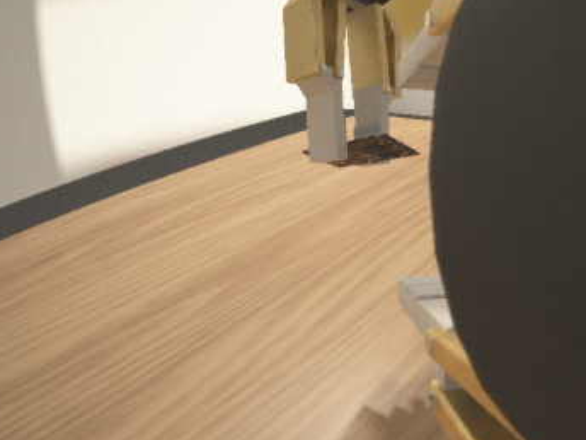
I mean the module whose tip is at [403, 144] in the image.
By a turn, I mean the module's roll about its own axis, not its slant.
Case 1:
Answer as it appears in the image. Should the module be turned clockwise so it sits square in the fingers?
no

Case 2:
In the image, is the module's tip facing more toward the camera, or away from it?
toward

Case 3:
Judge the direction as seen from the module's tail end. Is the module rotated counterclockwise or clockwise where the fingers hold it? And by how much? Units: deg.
counterclockwise, 13°
